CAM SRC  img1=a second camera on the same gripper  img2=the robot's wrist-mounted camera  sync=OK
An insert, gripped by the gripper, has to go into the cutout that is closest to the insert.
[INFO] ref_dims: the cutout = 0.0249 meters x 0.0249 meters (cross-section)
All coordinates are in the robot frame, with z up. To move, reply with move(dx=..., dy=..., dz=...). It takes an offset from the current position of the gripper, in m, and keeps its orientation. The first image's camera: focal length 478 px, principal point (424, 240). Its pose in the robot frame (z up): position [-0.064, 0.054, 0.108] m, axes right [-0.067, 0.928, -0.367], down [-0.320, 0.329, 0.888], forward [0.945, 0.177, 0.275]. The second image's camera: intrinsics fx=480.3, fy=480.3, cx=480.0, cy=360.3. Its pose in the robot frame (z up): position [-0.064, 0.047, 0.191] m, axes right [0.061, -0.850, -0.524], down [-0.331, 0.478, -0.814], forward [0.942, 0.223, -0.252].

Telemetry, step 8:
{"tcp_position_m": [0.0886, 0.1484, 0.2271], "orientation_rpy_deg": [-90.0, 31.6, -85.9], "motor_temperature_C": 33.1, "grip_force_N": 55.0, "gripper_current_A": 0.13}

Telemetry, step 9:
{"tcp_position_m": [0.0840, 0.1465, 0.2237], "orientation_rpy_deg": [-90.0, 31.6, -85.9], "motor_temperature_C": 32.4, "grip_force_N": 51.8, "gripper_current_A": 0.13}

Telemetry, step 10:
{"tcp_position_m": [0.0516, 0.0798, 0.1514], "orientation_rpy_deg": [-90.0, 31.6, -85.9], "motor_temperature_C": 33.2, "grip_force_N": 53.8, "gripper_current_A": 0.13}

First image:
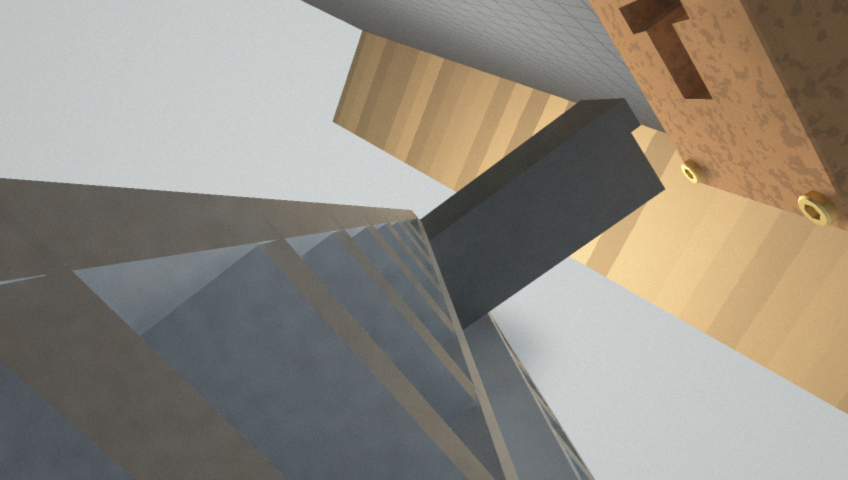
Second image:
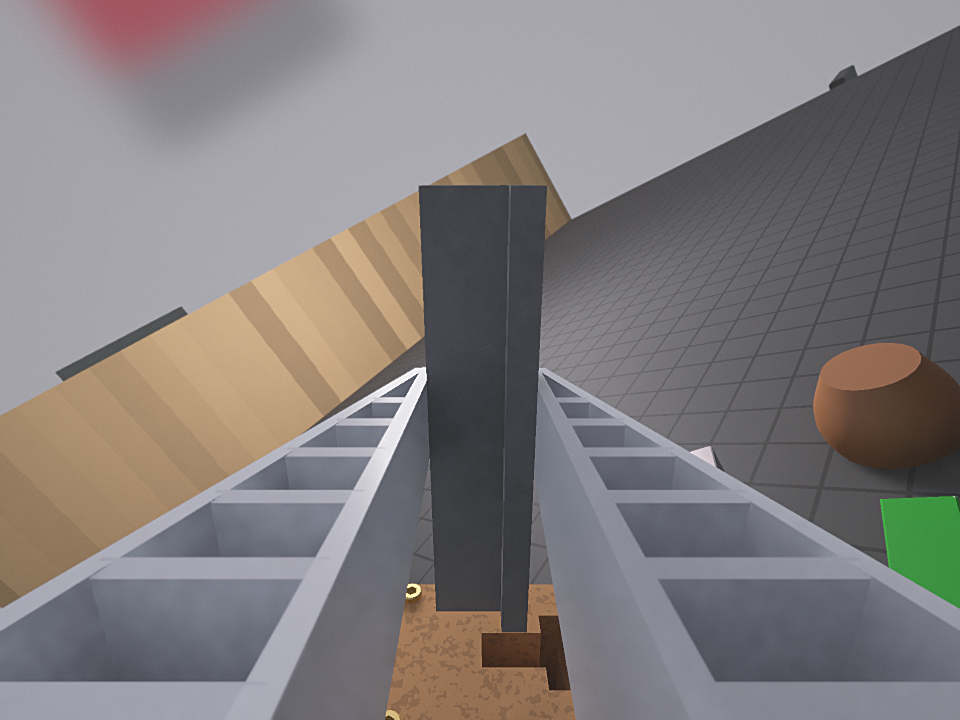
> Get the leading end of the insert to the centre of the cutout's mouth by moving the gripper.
move(dx=-0.0036, dy=-0.0028, dz=-0.0203)

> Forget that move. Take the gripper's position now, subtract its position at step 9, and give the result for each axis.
[-0.0324, -0.0667, -0.0723]

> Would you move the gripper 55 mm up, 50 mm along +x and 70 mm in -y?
move(dx=0.0500, dy=-0.0700, dz=0.0550)
